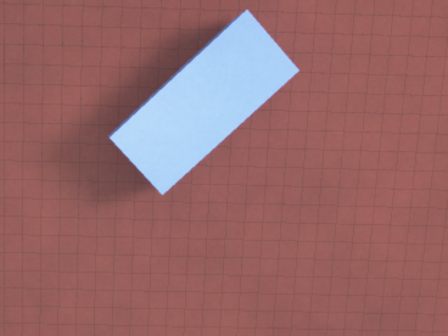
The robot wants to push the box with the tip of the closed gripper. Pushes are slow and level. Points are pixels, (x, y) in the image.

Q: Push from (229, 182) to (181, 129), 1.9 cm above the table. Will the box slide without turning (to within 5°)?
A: No
